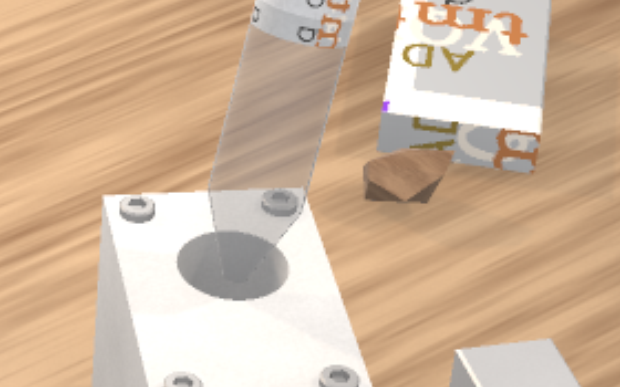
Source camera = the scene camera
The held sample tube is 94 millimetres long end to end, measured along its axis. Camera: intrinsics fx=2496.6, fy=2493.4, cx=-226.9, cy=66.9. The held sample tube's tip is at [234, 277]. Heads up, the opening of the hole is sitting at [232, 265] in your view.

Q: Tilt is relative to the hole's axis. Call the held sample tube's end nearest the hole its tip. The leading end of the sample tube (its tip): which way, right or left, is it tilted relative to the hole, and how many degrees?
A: Left, 8°
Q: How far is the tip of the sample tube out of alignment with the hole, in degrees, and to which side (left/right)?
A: 8 degrees, left
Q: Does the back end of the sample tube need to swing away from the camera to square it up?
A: No
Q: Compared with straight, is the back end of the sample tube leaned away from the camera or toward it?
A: Away from the camera
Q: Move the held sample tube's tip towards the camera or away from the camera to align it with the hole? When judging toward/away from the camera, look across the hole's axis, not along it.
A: Away
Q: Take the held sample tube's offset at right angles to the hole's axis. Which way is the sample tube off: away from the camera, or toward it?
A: toward
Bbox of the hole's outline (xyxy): [176, 230, 288, 300]
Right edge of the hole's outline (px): [289, 271]
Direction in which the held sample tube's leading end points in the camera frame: [-0.19, 0.94, 0.30]
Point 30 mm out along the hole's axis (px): [246, 129]
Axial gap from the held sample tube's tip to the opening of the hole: 3 mm
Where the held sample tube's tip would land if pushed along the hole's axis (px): [232, 289]
